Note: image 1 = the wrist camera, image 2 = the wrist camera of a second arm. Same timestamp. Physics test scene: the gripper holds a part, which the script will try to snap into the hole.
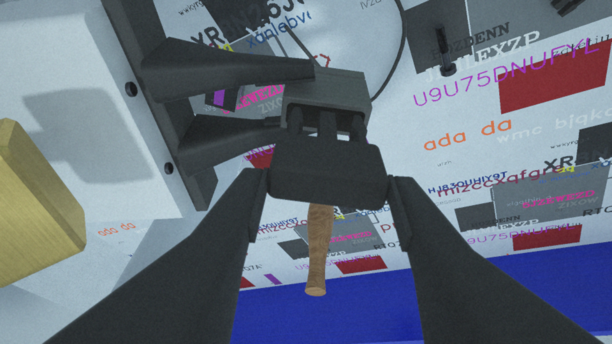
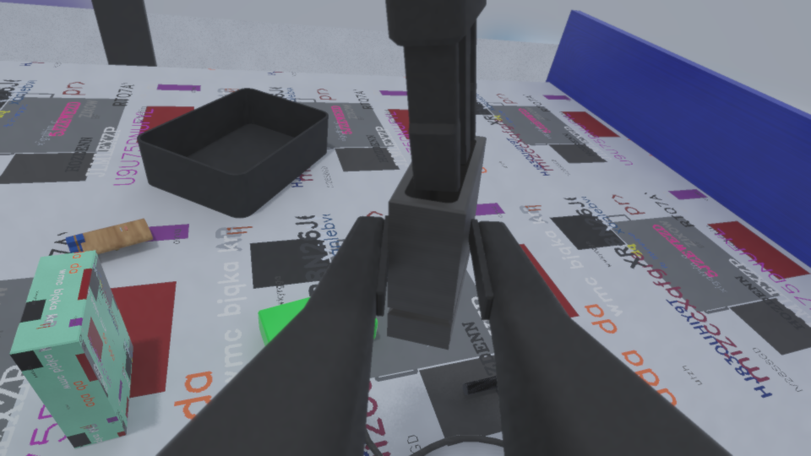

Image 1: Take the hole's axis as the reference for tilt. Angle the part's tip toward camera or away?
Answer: toward

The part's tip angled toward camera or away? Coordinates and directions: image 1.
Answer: away

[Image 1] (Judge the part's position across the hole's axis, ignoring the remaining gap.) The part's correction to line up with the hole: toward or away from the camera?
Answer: Toward

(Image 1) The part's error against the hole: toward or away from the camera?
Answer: Away

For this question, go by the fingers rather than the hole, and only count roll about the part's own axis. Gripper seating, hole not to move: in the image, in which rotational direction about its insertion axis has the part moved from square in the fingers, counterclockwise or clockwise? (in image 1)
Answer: Clockwise
